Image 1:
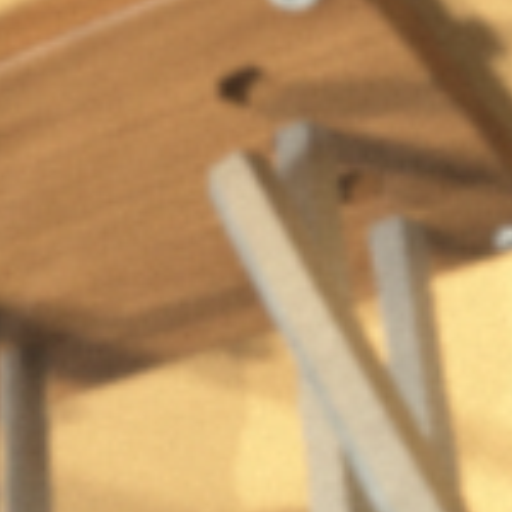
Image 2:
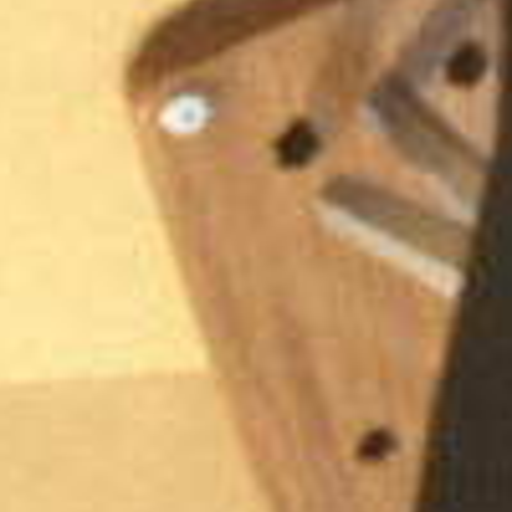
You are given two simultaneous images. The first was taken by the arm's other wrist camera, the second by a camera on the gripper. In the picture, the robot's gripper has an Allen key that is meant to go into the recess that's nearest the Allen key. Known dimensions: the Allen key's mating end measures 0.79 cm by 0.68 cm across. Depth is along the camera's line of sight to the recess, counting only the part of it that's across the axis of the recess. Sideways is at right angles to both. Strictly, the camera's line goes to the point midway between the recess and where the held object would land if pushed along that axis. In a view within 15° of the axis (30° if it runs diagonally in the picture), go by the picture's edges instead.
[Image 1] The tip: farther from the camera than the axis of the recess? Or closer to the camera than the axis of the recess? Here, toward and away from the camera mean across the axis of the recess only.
Farther

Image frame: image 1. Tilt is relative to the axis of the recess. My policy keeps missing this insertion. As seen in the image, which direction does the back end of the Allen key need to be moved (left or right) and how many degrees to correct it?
Left, 19 degrees

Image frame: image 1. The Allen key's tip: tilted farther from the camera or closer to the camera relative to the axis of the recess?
Farther
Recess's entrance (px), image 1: [250, 87]
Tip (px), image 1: [236, 171]
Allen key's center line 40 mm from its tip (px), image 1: [389, 450]
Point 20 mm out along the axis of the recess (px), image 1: [261, 237]
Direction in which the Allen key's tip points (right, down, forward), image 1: [-0.51, -0.70, 0.50]
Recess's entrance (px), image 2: [299, 143]
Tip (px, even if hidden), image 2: [340, 199]
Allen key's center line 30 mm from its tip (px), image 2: [448, 255]
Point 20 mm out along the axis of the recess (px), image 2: [372, 224]
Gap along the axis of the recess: 10.4 mm
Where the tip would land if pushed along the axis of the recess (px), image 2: [304, 158]
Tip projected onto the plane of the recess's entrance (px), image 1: [231, 95]

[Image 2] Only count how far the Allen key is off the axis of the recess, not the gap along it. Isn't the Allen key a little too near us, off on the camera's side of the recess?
No

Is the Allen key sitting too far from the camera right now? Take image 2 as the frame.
Yes

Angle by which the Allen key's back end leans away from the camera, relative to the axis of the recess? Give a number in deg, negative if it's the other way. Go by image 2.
-19

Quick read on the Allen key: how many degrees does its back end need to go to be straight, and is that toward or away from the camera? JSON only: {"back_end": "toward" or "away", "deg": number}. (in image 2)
{"back_end": "away", "deg": 19}
